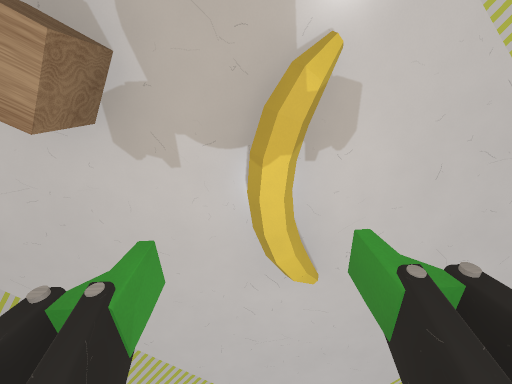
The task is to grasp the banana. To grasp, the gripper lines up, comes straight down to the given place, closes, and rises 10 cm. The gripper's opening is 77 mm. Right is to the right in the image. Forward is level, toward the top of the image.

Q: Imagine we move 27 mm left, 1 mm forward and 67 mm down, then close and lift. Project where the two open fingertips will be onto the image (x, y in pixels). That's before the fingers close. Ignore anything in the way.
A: (155, 194) and (269, 188)

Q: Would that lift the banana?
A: No.
